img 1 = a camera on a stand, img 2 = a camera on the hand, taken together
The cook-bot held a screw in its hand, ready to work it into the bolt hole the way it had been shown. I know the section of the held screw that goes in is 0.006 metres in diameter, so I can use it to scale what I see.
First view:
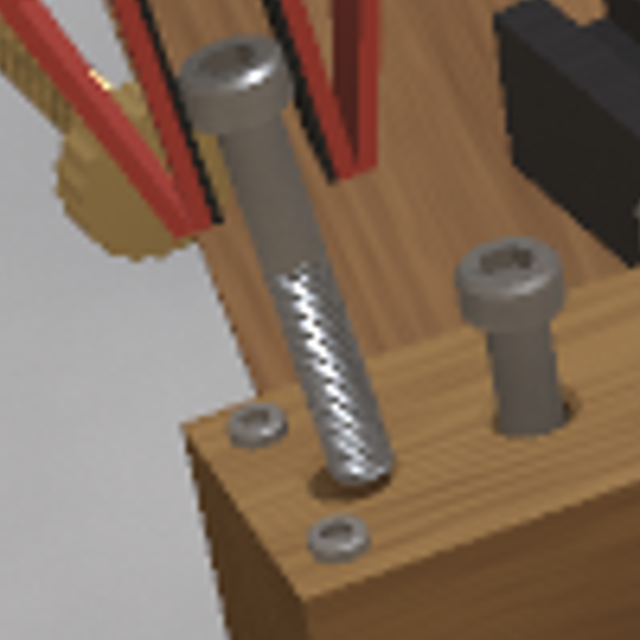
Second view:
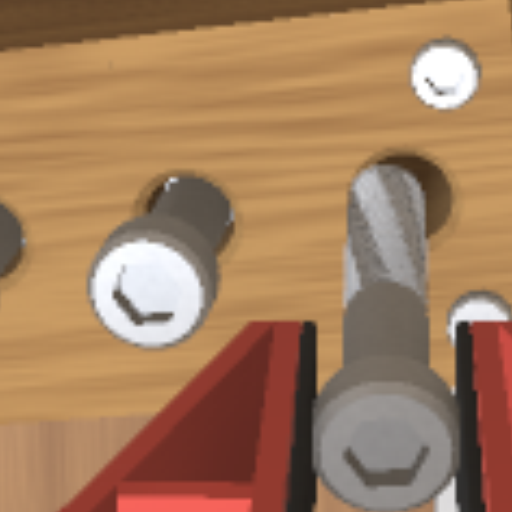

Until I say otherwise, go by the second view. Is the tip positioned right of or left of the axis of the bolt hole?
Left

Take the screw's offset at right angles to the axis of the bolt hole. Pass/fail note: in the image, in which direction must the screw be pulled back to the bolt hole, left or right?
Right

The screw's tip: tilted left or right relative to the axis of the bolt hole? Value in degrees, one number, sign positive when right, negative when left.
-7

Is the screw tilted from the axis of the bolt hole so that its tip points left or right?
Left

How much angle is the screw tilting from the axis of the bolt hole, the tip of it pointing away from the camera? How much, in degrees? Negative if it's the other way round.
-1
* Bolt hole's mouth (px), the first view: (347, 472)
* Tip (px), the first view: (363, 466)
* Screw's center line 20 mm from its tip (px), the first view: (298, 273)
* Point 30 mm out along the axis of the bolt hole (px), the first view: (290, 177)
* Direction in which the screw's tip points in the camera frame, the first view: [0.26, 0.79, 0.56]
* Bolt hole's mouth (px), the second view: (405, 201)
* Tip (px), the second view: (386, 199)
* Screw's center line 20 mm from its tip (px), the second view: (386, 308)
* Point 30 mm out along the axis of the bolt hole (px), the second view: (357, 352)
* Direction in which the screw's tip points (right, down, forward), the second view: [0.00, -0.31, 0.95]
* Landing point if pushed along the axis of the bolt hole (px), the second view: (386, 197)
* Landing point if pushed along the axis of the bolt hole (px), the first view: (364, 470)

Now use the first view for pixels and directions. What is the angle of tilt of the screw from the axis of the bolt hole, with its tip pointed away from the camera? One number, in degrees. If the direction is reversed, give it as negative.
-2

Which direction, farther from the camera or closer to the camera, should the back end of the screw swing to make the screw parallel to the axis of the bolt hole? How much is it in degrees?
2 deg closer
